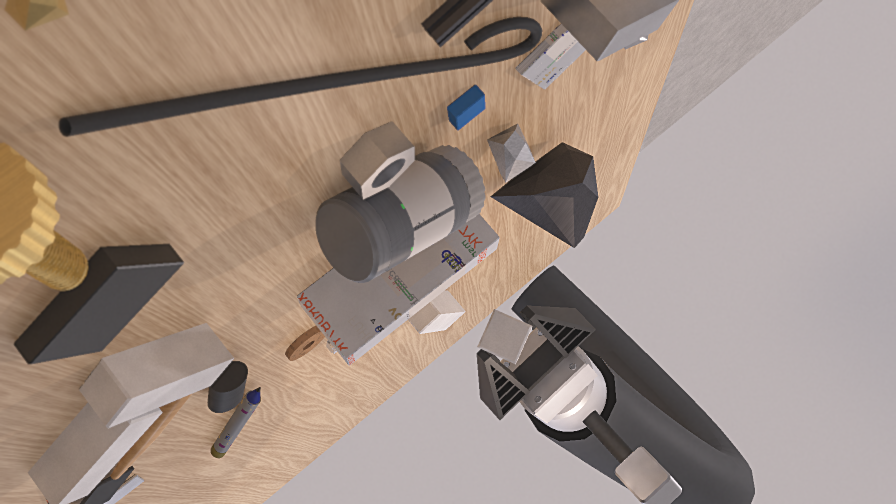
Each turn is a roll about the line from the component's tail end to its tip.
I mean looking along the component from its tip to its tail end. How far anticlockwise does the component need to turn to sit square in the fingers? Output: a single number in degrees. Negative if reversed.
-23
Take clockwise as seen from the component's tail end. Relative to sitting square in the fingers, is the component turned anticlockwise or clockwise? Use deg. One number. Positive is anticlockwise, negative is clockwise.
-23
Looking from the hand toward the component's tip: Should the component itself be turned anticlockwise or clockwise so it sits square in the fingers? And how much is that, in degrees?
23° anticlockwise
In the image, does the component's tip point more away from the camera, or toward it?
toward
